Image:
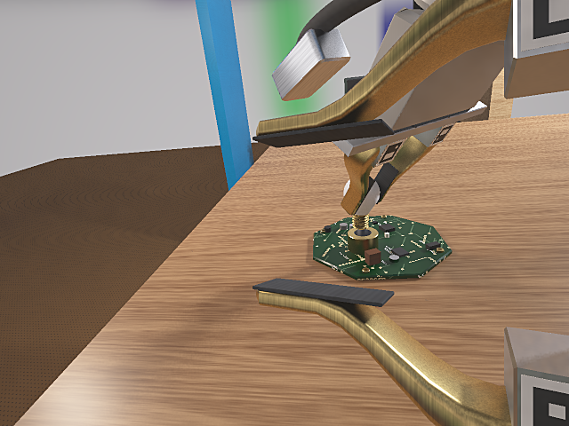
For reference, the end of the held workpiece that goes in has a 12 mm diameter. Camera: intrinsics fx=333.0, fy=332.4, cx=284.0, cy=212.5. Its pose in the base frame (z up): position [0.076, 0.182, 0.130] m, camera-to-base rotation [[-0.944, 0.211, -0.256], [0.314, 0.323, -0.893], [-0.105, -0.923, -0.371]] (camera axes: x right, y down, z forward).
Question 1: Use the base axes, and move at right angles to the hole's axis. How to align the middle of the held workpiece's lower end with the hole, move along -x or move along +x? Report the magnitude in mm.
2 mm -x
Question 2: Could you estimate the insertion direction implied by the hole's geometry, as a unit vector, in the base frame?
[0.00, 0.00, -1.00]
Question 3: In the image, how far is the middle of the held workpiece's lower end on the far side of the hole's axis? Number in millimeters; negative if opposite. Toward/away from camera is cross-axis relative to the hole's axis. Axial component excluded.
-2
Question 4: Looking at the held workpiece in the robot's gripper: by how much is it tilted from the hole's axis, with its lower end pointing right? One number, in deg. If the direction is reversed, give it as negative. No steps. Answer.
-2.8
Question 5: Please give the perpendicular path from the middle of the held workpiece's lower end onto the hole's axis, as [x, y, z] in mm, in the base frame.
[-2.4, -0.9, 0.0]
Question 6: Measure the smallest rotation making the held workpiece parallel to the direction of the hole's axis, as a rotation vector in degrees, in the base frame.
[3, 1, 0]
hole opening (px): [362, 232]
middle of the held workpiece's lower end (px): [360, 226]
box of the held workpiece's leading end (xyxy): [352, 222, 368, 229]
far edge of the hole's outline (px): [362, 228]
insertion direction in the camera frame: [0.11, 0.92, 0.37]
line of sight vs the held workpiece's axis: 62.8°
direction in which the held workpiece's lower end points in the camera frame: [0.07, 0.91, 0.42]
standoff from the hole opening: 6 mm
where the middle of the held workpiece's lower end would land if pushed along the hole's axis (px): [360, 233]
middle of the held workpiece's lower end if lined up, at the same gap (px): [362, 225]
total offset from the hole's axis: 3 mm
